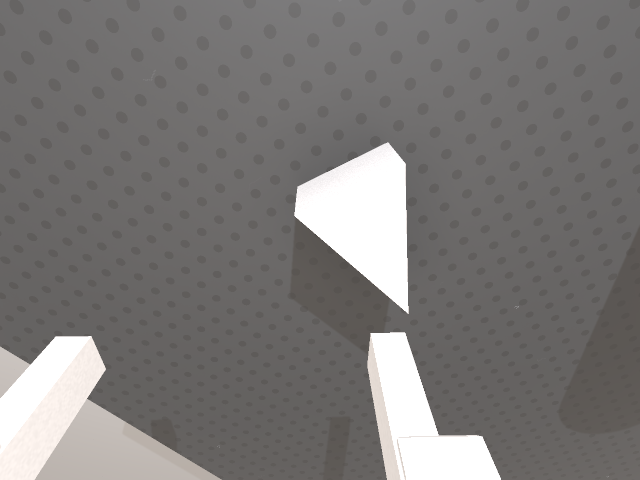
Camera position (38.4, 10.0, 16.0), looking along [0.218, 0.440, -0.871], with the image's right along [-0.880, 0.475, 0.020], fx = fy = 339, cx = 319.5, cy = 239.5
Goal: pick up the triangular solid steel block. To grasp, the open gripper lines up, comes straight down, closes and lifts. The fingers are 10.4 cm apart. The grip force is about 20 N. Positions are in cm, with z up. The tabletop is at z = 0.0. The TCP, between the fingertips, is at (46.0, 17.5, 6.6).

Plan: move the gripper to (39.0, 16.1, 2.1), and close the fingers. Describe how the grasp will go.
It's held firmly, and lifts cleanly.

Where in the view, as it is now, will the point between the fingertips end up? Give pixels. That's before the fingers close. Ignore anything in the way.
(367, 196)
